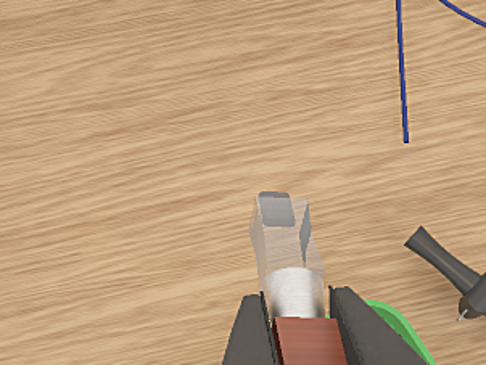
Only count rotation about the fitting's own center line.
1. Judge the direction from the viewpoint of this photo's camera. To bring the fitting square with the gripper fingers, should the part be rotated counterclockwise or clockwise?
counterclockwise
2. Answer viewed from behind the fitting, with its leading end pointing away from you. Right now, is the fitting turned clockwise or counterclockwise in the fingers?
clockwise
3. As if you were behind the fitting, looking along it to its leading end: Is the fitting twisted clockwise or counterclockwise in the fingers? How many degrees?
10° clockwise
